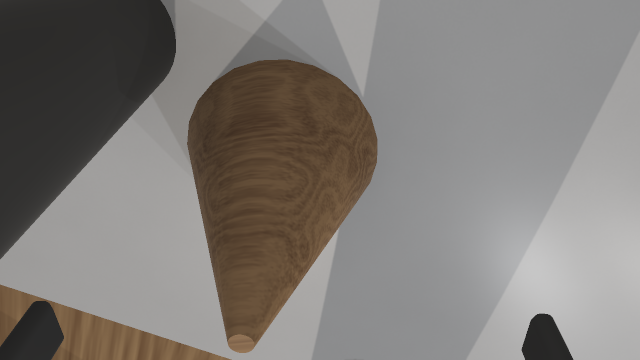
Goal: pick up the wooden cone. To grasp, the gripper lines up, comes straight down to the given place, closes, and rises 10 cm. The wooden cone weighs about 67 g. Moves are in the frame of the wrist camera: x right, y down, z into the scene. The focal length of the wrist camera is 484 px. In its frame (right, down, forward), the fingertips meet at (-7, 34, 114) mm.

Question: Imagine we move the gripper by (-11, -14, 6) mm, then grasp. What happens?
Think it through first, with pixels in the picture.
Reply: Open fingertips: (31, 254) and (471, 264)
Their height above the table: 62 mm
Way in: clear.
The fingers overlap it by 23 mm from their tips.
Width at the pads: 21 mm
Once gripped, the pads press on it about 20° from head-on.
Weight: about 67 g
Center of mass: (275, 187), 2 mm horizontally from the middle of where it's gripped
The pads can hold that.
Answer: It's held firmly, and lifts cleanly.

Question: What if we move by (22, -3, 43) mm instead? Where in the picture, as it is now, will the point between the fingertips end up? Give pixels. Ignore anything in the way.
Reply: (364, 277)

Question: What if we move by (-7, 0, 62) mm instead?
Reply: (280, 273)
